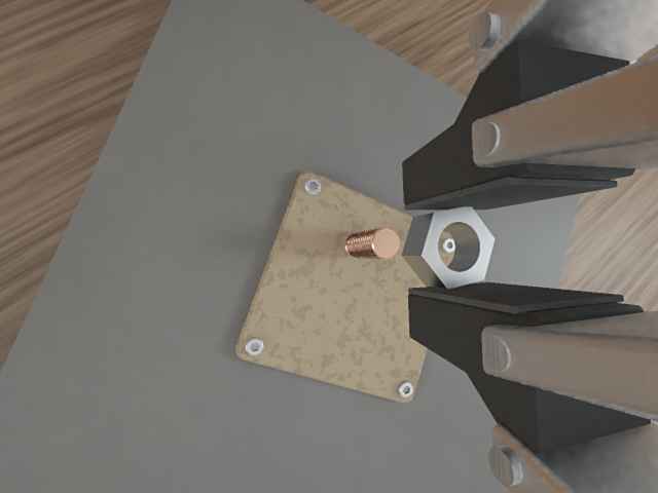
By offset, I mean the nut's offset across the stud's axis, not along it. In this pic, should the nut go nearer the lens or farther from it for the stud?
Farther
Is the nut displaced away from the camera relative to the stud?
No
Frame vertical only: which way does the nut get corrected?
Toward the top
